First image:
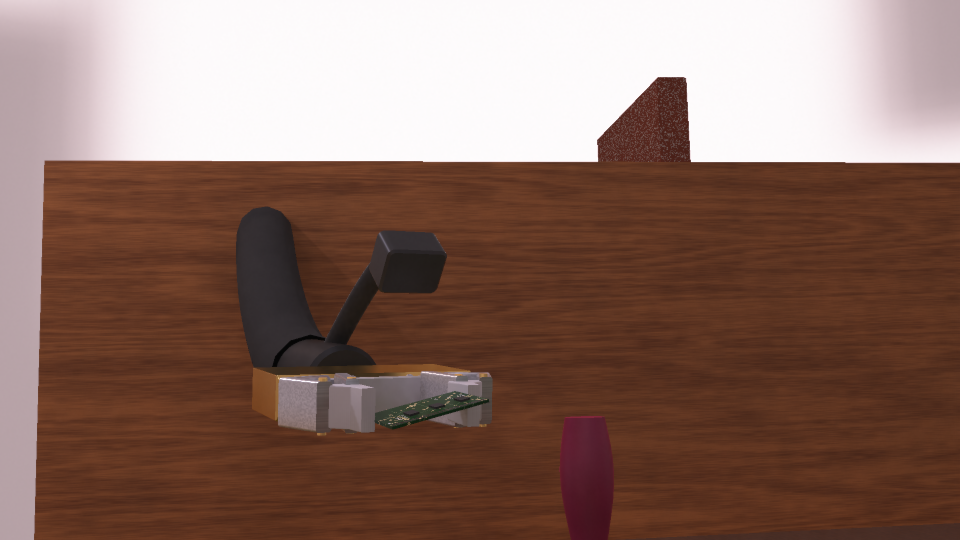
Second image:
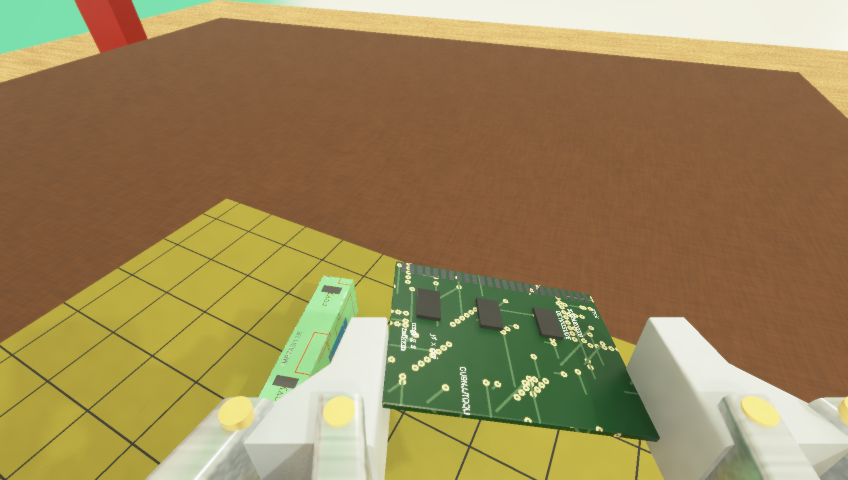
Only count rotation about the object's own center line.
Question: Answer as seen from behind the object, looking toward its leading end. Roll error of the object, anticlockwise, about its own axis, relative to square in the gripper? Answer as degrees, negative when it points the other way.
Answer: -12

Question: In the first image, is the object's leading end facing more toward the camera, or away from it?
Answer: Toward

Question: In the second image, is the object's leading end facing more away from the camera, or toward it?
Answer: Away
